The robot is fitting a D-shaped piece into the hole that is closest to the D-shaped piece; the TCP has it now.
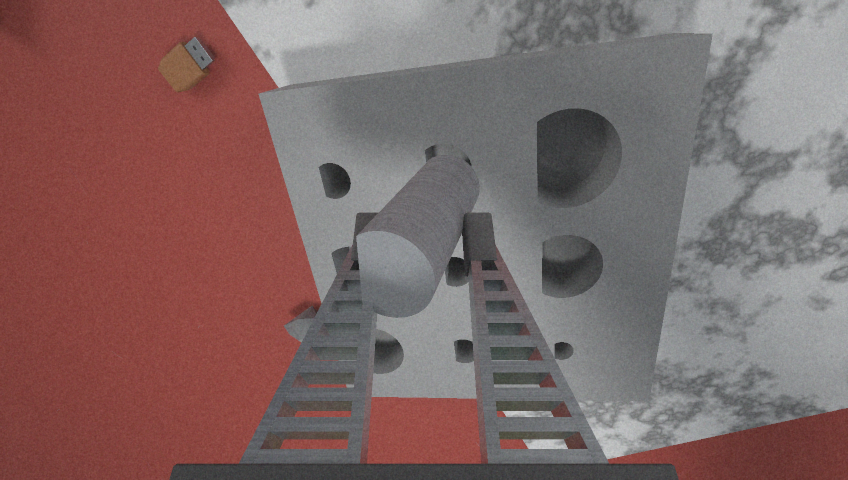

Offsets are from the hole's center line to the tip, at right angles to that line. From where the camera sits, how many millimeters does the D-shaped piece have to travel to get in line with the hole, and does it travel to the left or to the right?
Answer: 3.4 mm, to the left
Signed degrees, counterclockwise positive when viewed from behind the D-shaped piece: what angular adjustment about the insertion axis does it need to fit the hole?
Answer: +8
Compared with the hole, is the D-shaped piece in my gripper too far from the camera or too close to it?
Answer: It's too close to the camera.
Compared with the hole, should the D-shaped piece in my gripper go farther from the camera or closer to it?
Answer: It should go farther from the camera.
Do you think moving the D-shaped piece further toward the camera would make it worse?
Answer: Yes
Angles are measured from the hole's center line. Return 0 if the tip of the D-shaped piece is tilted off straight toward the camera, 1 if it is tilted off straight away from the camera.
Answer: 0
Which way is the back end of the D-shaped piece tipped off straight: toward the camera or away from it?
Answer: The back end is tipped away from the camera.
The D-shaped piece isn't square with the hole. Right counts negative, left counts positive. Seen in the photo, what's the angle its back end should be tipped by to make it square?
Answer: -8°
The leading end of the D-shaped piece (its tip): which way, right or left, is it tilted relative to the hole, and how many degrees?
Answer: Right, 8°
